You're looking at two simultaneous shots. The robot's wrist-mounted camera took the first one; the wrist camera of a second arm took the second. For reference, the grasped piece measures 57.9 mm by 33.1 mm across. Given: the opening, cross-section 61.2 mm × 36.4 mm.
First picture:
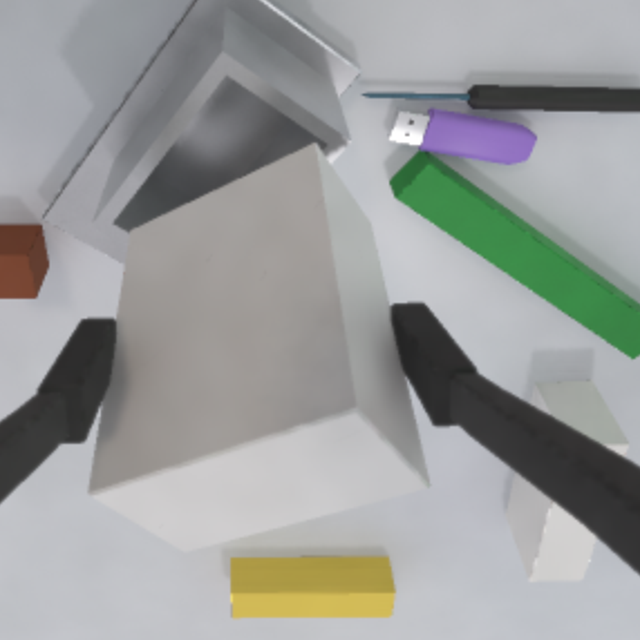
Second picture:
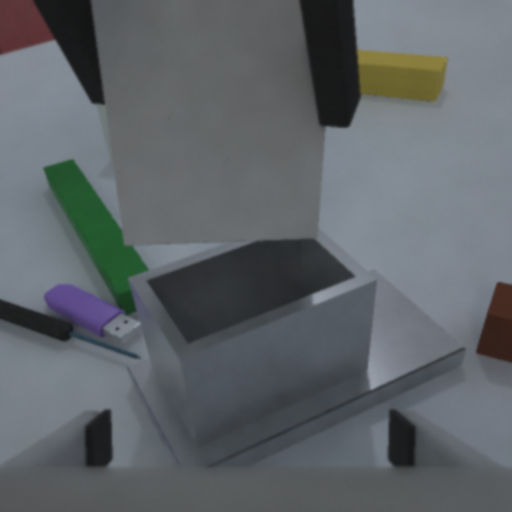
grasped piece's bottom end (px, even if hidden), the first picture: (250, 225)
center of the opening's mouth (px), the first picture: (216, 185)
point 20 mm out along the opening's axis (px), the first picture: (213, 222)
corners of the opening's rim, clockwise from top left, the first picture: (226, 74), (328, 144), (207, 278), (112, 223)
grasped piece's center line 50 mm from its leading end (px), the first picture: (255, 382)
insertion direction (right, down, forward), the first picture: [0.01, -0.50, 0.86]
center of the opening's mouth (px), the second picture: (249, 278)
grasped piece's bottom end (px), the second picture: (219, 220)
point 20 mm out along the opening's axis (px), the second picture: (245, 227)
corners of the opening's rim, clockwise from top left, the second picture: (146, 280), (300, 225), (356, 276), (187, 343)
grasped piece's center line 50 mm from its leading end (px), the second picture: (213, 47)
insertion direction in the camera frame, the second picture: [0.07, 0.70, 0.72]
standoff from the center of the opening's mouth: 0.019 m
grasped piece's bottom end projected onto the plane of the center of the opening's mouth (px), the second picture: (225, 269)
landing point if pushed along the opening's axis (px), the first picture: (249, 189)
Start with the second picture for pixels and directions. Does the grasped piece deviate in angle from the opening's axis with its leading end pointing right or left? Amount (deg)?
left, 5 degrees
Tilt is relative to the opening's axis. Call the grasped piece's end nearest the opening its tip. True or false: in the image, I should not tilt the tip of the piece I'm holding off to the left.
True
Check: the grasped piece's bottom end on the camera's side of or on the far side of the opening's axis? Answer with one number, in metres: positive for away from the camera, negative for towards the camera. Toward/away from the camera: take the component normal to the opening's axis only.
0.006
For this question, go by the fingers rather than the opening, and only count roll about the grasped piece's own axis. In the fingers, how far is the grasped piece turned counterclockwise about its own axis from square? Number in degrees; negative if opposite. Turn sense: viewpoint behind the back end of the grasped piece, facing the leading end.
29
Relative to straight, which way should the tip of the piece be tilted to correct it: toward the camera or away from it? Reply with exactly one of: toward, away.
away
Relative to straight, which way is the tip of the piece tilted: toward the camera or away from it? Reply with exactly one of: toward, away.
toward
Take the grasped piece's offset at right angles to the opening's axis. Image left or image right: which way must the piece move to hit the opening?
Image right
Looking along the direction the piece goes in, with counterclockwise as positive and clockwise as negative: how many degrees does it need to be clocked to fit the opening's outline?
22°
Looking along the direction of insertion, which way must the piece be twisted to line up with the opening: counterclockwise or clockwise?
counterclockwise
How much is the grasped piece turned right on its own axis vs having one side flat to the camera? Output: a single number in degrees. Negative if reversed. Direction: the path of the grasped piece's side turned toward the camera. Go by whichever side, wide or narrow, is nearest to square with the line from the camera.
2
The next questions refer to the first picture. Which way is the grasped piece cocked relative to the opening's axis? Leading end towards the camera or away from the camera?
towards
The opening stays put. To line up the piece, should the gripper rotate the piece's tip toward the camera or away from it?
Rotate the tip 10° away from the camera.
